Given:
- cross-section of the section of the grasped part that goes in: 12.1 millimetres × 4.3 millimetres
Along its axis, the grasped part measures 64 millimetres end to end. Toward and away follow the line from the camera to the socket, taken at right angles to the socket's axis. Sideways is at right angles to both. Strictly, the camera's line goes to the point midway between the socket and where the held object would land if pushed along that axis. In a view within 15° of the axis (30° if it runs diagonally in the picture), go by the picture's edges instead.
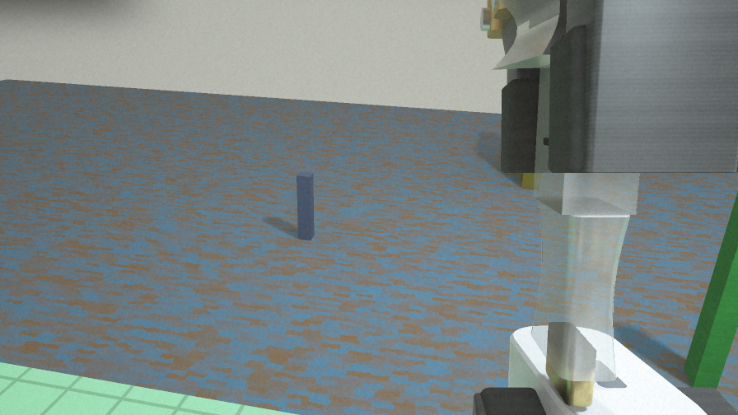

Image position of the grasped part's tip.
(567, 387)

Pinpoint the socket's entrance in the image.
(600, 372)

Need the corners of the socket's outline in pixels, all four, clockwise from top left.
(574, 359), (599, 359), (630, 388), (601, 388)

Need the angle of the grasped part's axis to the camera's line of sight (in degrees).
63

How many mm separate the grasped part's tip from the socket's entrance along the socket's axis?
1.1 mm

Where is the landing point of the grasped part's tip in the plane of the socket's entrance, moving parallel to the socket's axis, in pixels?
(567, 394)

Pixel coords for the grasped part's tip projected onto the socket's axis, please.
(600, 367)

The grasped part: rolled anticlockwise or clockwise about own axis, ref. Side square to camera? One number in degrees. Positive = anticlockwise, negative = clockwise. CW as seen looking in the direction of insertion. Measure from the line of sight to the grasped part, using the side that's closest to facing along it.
+20

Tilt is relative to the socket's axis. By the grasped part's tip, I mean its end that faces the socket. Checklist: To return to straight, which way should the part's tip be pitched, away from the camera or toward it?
The tip should be pitched 4° toward the camera.

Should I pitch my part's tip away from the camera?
No.

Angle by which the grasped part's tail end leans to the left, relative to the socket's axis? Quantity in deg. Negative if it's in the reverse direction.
-1

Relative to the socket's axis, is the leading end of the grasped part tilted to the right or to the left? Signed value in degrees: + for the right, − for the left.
-1

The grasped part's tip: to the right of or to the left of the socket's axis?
left

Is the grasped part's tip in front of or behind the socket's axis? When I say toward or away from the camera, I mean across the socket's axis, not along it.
in front

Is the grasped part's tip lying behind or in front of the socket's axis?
in front
